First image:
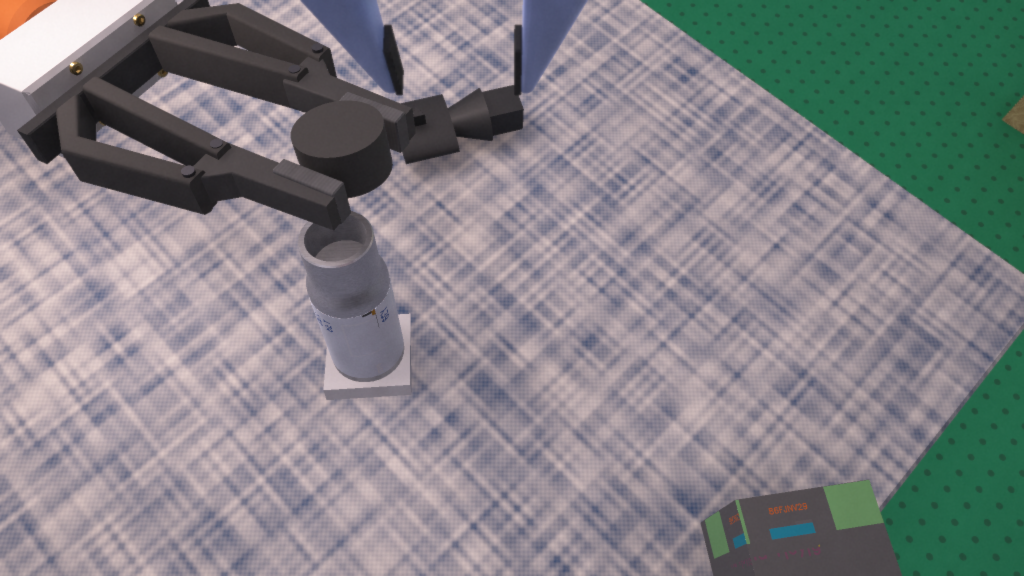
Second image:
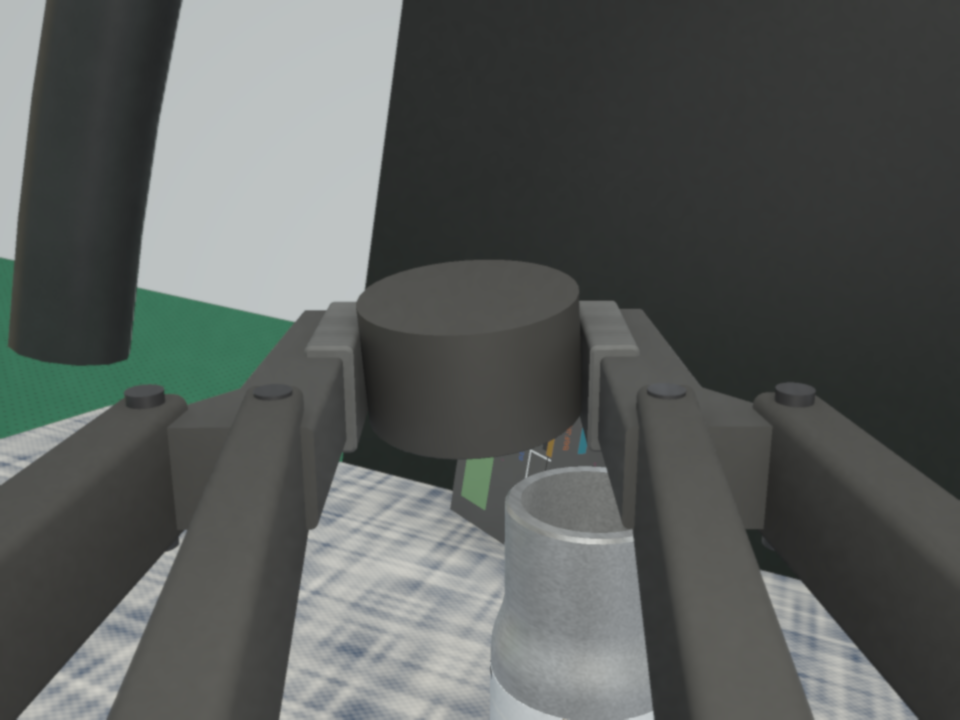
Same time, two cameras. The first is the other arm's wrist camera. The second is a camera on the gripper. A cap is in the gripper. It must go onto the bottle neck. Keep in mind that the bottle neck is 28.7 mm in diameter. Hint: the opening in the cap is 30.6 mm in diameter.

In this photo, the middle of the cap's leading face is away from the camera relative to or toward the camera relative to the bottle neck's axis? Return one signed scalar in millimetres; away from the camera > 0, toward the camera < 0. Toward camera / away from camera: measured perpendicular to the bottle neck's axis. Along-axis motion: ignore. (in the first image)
15.8
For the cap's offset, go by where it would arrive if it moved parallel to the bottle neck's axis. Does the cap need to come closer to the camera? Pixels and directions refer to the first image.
Yes.
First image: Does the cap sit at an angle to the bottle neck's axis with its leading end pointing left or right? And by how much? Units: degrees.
right, 1°
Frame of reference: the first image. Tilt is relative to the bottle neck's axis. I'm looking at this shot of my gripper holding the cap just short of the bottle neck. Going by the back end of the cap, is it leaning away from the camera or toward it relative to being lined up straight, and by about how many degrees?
Away from the camera, 6°
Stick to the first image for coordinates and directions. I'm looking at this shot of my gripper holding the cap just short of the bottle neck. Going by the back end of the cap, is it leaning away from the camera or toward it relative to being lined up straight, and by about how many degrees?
Away from the camera, 6°
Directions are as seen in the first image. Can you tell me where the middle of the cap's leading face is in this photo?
(348, 169)
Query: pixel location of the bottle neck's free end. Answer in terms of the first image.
(335, 237)
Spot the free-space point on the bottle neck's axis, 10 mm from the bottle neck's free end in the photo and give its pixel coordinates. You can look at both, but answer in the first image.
(330, 219)
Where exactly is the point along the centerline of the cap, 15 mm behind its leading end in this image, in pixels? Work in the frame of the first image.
(339, 137)
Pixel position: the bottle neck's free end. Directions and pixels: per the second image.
(592, 500)
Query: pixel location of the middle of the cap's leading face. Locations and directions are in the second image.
(475, 409)
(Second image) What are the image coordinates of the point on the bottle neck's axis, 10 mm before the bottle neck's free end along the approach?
(594, 443)
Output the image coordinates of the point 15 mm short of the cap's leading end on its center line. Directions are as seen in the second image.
(469, 319)
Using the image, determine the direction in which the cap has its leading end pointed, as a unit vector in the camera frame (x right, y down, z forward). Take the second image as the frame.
[0.06, 0.92, 0.39]
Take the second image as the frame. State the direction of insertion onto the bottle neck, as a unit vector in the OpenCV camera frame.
[0.00, 0.95, 0.30]
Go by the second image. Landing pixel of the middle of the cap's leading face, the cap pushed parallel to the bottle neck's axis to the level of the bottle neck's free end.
(476, 509)
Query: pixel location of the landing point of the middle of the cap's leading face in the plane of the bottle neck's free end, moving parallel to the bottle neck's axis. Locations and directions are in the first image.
(356, 200)
